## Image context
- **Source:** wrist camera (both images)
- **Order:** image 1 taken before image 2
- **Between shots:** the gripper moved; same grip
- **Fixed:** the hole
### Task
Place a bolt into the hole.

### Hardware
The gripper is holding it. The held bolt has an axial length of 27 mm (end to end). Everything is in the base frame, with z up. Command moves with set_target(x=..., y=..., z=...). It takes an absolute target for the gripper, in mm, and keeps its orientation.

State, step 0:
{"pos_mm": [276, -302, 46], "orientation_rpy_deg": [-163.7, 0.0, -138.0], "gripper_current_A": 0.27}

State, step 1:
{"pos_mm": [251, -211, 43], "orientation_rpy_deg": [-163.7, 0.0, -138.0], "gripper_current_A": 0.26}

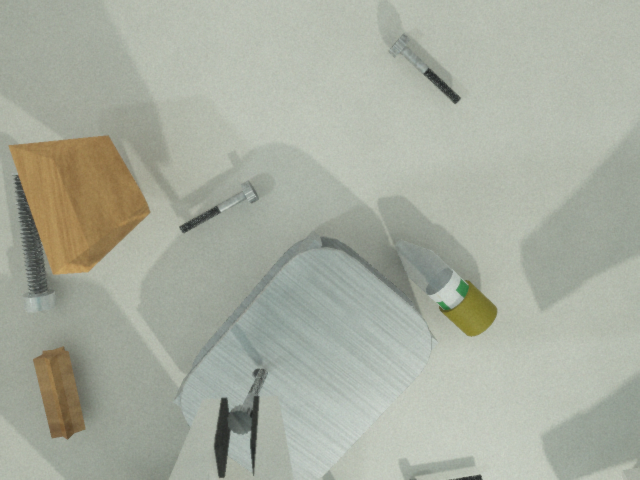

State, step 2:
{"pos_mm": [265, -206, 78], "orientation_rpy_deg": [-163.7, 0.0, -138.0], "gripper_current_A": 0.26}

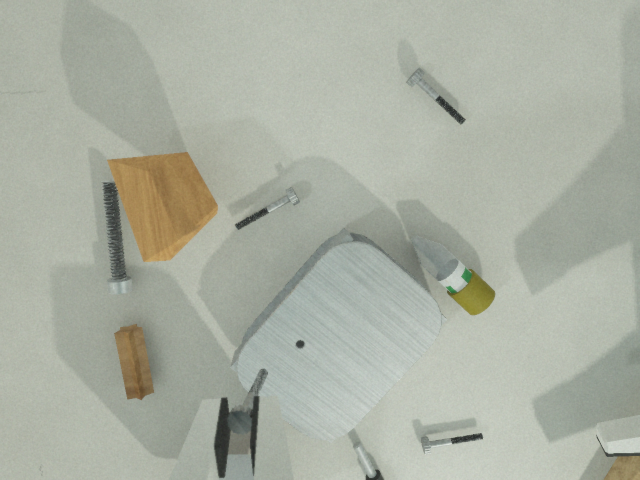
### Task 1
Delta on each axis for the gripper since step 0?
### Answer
[-11, 96, 32]
